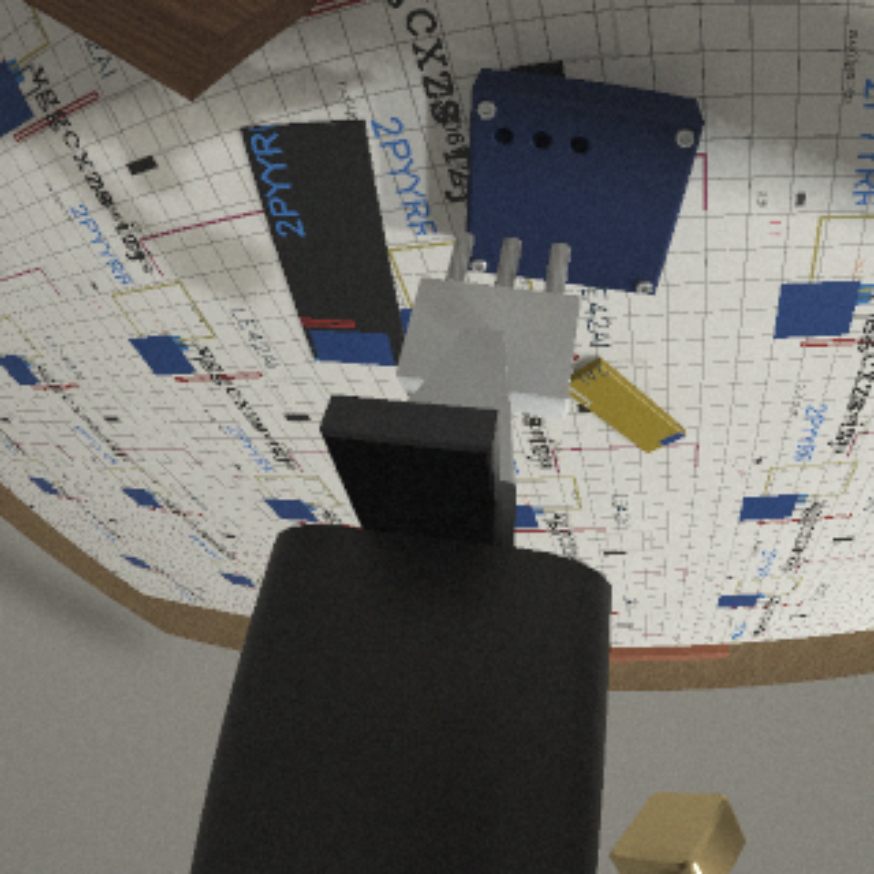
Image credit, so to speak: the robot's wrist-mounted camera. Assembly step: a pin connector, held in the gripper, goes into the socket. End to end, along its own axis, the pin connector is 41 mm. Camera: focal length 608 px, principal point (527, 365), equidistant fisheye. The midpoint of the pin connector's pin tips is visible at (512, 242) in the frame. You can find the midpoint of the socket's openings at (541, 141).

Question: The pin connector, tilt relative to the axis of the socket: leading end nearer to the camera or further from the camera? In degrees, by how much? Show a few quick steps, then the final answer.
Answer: If it were straight, the pin connector would be seen about 37° from end-on
It's seen about 57° from end-on
Its tail end leans 57 - 37 = 20° further from the camera, so its leading end points nearer to the camera
Answer: nearer, 20 deg
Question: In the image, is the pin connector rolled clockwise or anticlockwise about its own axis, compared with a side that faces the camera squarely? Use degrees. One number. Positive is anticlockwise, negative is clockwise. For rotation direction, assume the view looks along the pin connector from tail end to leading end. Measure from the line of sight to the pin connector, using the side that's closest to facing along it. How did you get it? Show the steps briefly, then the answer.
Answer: Across its leading end, its midline runs from (457, 236) to (569, 249)
Square to the camera, that would run from (456, 231) to (568, 253)
So it's rolled about 9° anticlockwise
Answer: +9
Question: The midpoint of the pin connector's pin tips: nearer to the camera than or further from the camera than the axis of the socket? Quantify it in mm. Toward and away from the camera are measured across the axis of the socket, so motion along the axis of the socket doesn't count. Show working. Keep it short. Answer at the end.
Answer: Leading end at (512, 242), socket at (541, 141)
Gap along the axis ≈ 51.7 mm
Pushed straight in, it lands at (531, 147)
Its miss has a component of 8.3 px further from the camera
Scale that way ≈ 2.78 px/mm
Offset = 8.3 / 2.78 = 3.0 mm
Answer: further, 3.0 mm
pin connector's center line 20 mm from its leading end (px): (498, 313)
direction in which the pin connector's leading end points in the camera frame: [0.15, -0.91, 0.38]
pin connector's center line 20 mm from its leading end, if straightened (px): (502, 294)
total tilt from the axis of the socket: 20 deg
